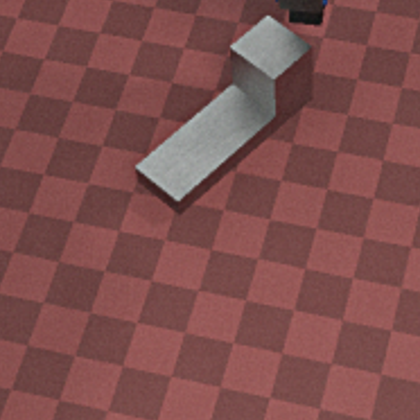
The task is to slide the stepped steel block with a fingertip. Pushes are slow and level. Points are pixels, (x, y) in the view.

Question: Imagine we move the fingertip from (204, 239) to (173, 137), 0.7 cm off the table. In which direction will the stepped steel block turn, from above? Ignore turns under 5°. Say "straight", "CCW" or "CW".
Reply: CW
